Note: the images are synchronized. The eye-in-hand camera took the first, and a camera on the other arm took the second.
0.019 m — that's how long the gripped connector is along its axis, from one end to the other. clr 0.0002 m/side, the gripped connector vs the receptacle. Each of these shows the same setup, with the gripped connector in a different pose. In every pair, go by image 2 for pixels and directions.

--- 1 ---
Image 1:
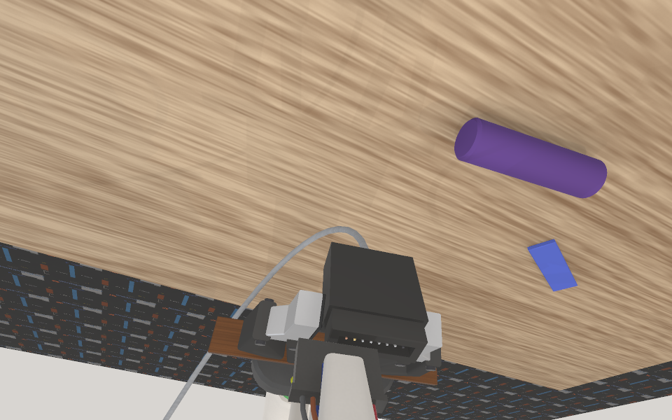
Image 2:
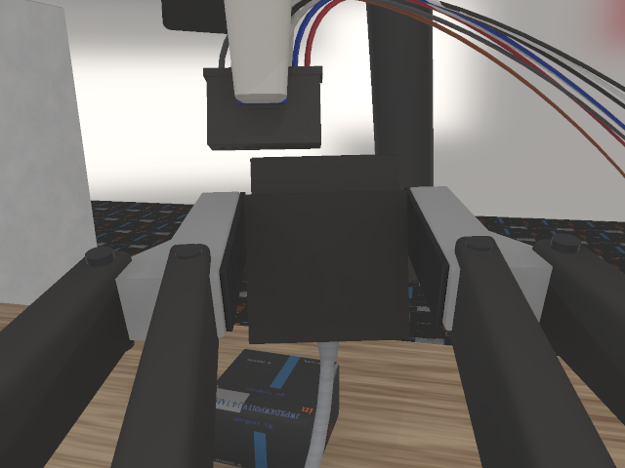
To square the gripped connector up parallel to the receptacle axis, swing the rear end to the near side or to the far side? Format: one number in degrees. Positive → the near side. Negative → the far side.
+6
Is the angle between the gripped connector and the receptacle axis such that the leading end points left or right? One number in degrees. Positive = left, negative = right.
0
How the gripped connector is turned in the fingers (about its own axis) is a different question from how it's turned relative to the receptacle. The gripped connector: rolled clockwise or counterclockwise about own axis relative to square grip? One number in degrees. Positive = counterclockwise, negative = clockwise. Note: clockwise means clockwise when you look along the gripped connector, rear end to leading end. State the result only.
0
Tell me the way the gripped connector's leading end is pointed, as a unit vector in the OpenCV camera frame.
[0.02, 1.00, -0.06]

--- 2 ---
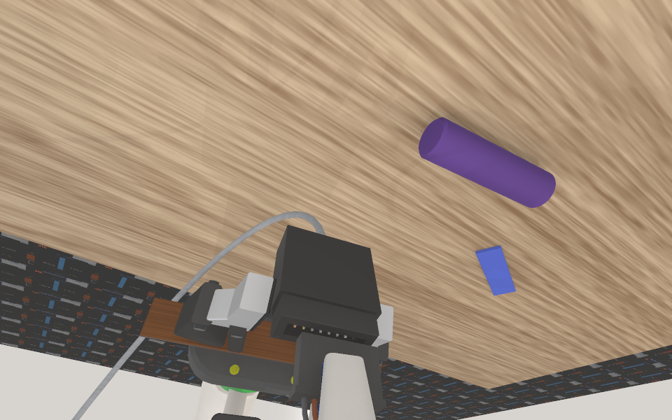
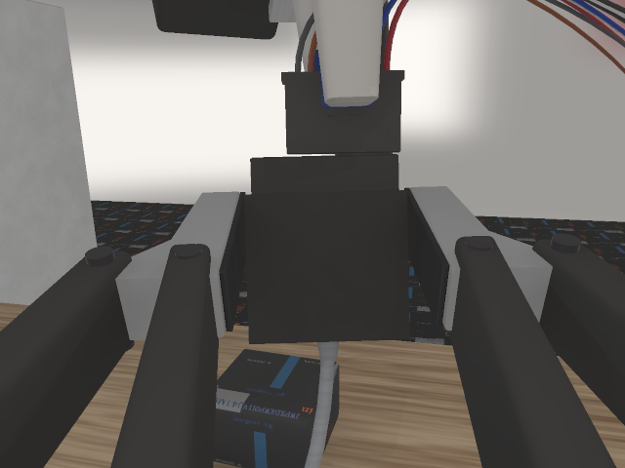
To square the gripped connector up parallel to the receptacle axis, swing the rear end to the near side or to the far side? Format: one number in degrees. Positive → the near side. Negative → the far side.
-6
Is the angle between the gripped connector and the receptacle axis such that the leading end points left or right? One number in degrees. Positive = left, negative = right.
+1
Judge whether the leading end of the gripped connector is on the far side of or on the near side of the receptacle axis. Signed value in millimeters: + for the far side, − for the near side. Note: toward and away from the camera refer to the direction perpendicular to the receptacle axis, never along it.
0
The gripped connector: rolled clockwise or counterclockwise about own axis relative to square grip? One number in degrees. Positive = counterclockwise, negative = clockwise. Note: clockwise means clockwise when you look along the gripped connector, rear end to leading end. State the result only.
-9
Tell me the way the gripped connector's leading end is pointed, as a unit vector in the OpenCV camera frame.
[0.02, 0.99, 0.15]
